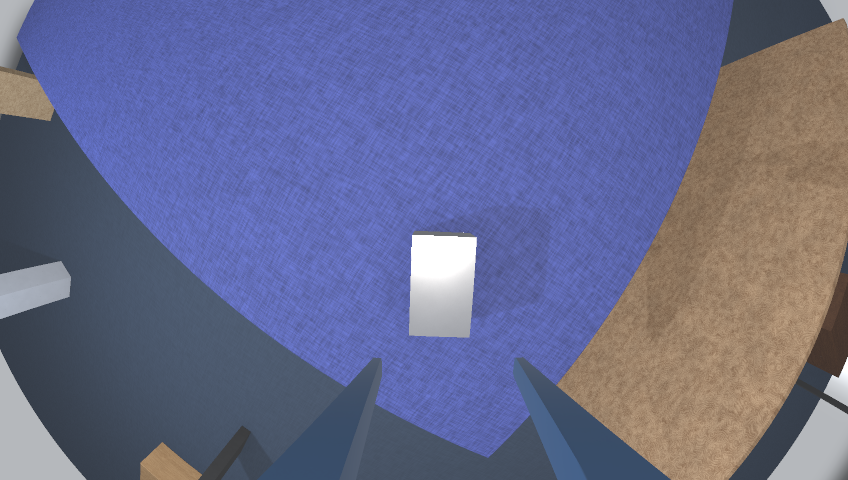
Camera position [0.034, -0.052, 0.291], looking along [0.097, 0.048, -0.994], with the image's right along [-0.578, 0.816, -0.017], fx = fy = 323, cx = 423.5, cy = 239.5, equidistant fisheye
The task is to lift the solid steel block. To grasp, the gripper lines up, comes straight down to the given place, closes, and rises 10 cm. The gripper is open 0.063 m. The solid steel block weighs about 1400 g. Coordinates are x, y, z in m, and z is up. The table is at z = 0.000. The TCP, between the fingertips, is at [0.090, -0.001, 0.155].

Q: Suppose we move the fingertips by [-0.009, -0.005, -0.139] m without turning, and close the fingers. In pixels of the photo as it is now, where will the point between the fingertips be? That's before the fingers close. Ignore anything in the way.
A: [441, 280]

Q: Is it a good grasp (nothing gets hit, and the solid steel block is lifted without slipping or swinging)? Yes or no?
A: Yes
